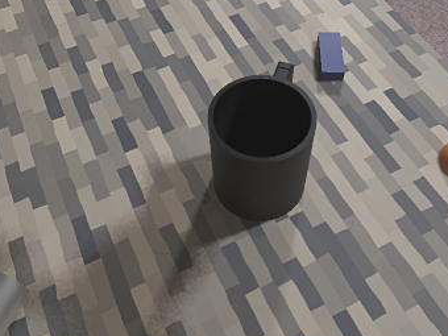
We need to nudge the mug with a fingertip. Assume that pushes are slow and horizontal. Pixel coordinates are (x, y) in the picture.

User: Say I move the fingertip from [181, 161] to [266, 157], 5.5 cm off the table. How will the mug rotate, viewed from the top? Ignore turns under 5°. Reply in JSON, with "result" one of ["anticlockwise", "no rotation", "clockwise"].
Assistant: {"result": "anticlockwise"}
